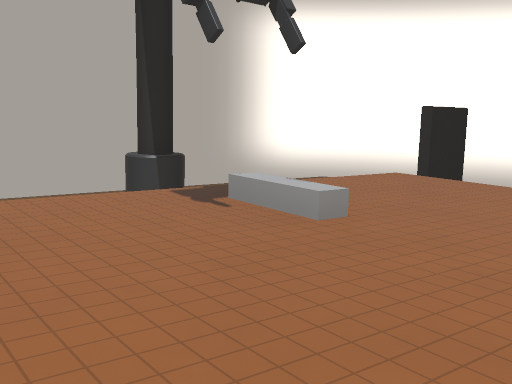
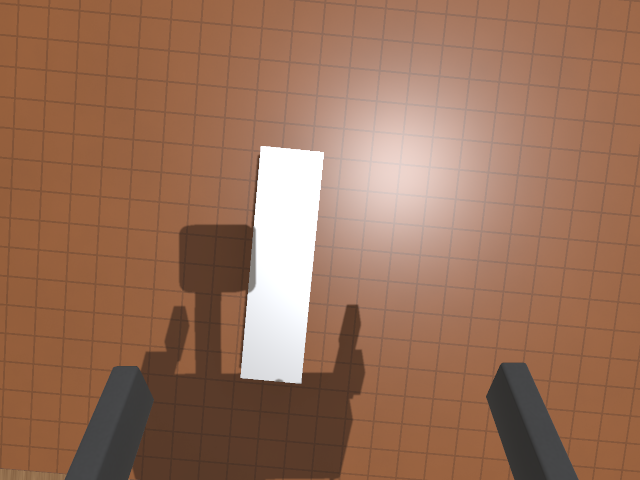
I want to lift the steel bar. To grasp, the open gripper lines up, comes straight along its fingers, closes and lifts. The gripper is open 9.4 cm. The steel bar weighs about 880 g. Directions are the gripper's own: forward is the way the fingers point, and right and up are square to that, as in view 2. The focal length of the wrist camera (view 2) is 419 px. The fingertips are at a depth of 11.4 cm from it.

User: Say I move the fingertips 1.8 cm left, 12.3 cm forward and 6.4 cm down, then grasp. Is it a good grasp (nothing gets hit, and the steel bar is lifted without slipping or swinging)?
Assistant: Yes

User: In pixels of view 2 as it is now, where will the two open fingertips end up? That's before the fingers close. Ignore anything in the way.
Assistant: [210, 259] and [368, 257]

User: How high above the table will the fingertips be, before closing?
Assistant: 1.0 cm

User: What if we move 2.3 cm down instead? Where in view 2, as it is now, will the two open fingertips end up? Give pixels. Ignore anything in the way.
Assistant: [167, 425] and [473, 422]

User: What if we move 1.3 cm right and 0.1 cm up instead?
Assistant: [194, 380] and [540, 376]

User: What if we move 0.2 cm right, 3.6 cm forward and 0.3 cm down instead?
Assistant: [187, 294] and [461, 291]

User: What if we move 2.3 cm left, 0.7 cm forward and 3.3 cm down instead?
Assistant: [110, 420] and [390, 417]

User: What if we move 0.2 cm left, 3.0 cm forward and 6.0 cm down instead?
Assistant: [203, 398] and [427, 396]

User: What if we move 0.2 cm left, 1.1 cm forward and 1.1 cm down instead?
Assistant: [162, 372] and [466, 369]

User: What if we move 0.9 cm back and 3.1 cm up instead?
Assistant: [95, 338] and [542, 334]

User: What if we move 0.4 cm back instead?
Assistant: [142, 398] and [497, 394]
